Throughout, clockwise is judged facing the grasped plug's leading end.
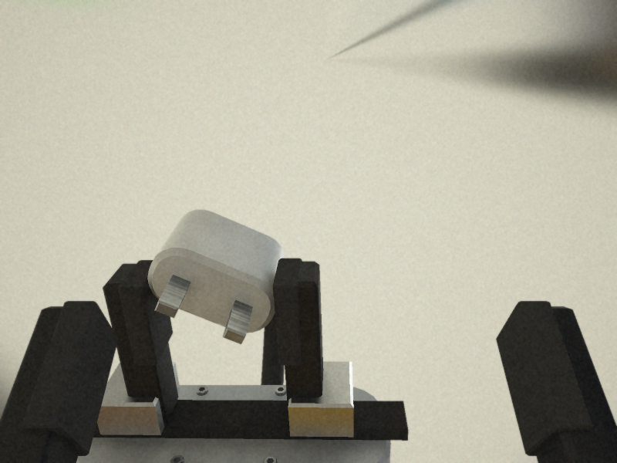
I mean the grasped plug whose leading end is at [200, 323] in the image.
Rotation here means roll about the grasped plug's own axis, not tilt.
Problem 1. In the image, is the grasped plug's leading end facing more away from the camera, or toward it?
toward
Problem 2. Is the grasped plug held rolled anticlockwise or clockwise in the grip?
clockwise
